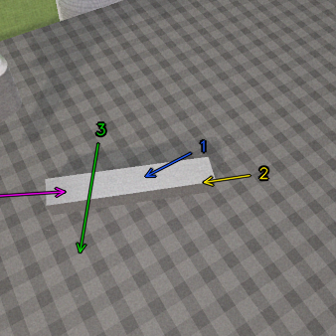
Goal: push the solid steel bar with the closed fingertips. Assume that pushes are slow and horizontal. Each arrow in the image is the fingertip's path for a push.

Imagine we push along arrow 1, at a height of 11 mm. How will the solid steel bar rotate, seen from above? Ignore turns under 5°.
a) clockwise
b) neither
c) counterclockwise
a
